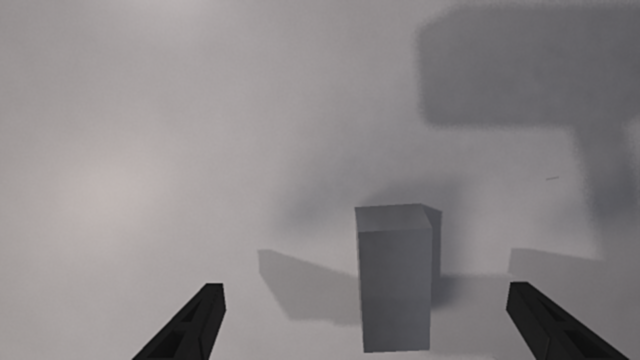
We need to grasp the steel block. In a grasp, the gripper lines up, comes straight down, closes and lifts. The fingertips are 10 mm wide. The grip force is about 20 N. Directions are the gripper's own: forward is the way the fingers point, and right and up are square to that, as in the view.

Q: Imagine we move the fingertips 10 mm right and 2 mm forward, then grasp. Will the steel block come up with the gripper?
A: No

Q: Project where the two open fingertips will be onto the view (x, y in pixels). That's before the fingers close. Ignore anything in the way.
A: [257, 292] and [537, 291]
